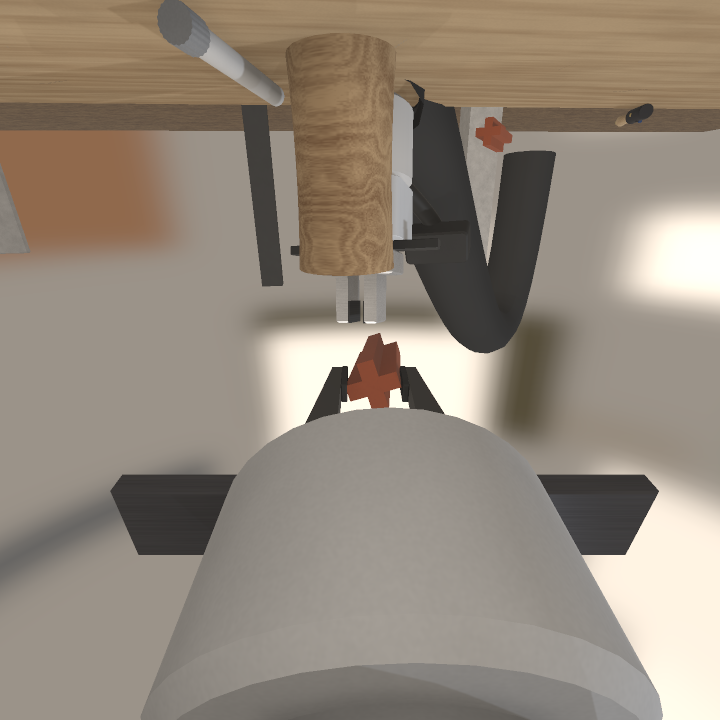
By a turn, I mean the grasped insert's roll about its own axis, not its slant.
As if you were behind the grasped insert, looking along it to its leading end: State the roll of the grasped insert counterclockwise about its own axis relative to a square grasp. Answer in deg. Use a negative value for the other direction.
18

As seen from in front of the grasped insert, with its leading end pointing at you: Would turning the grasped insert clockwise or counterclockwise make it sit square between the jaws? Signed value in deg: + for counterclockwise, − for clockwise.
18
